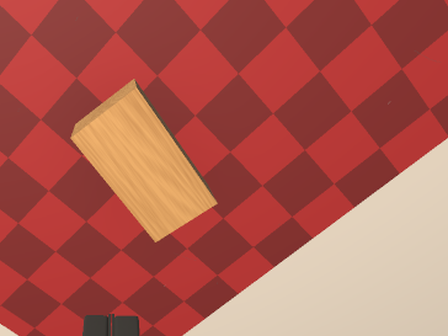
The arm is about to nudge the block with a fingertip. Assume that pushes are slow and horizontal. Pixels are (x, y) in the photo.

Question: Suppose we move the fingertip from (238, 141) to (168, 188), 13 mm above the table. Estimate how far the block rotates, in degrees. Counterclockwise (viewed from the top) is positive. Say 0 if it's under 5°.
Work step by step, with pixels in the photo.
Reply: In the photo, it goes mostly left.
The center of mass is at (145, 163).
The push's line passes below the center of mass.
Pushing left, below the center of mass, turns it clockwise.
Answer: -33
